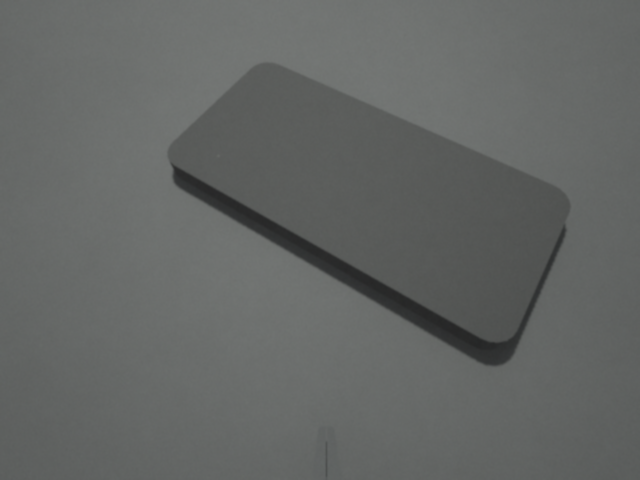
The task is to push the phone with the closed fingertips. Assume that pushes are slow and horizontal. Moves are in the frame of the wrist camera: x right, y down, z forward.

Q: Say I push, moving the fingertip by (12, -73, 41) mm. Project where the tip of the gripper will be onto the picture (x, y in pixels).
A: (357, 191)

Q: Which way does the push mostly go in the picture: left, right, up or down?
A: up

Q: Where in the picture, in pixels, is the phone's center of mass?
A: (359, 181)

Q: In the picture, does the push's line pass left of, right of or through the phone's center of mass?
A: Through it

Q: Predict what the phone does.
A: It slides along with almost no turn.
